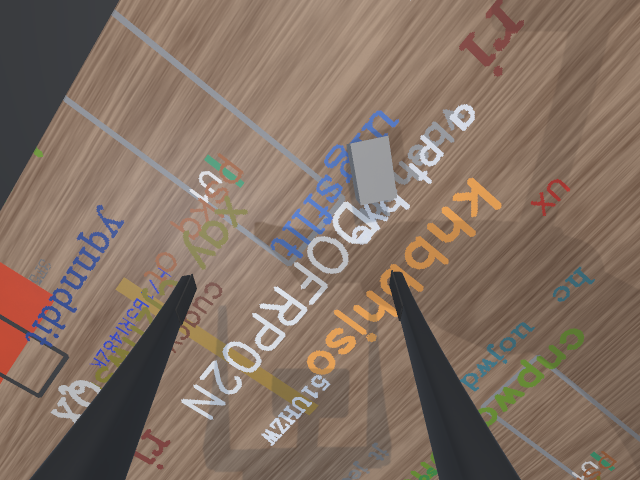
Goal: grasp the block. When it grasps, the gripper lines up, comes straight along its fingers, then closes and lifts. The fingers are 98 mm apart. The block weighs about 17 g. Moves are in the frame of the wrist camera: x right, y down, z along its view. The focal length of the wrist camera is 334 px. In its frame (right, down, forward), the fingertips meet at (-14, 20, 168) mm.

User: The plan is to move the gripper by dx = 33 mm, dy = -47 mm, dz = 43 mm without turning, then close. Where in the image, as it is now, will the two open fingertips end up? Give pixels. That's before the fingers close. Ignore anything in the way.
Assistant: (272, 198) and (427, 195)

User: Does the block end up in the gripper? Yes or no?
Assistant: Yes

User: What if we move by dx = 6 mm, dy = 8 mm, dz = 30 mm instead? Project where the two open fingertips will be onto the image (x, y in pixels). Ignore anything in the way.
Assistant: (224, 288) and (390, 284)

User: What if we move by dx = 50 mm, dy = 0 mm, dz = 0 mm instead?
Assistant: (295, 281) and (489, 277)

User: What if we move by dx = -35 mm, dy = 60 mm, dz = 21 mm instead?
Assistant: (147, 383) and (320, 379)

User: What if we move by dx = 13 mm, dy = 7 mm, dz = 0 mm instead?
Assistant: (221, 295) and (416, 291)
